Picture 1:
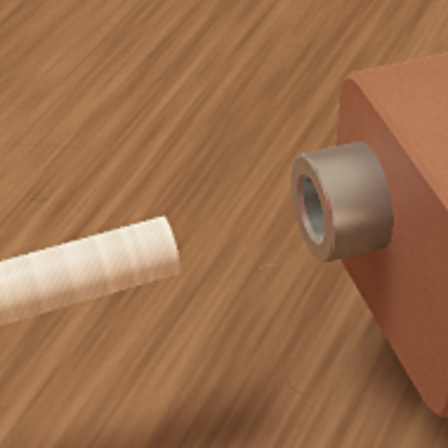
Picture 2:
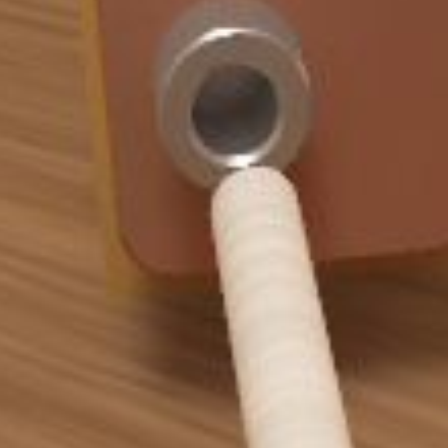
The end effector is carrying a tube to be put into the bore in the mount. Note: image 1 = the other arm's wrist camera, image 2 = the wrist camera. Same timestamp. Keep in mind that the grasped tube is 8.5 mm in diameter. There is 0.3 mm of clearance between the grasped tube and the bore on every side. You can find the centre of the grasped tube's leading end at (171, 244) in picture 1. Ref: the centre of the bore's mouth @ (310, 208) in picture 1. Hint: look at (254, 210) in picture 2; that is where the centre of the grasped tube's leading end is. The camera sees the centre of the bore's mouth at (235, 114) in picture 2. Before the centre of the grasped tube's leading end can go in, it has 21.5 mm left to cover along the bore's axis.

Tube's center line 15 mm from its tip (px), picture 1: (69, 273)
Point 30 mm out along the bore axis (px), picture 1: (113, 255)
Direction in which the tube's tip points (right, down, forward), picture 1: [0.94, -0.26, 0.23]
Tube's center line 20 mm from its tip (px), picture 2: (275, 321)
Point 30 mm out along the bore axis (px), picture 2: (262, 243)
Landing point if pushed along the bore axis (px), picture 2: (235, 121)
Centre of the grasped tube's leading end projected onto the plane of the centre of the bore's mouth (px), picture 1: (310, 212)

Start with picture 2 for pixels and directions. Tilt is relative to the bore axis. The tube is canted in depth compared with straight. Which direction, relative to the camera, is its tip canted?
Toward the camera

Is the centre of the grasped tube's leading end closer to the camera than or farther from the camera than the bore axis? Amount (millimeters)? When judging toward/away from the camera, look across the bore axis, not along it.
0.7 mm farther

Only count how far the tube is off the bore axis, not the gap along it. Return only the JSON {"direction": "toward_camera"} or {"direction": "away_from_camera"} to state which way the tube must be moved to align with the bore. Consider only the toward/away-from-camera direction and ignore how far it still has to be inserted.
{"direction": "toward_camera"}

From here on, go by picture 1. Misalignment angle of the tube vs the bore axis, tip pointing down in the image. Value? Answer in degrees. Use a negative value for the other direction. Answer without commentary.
-3
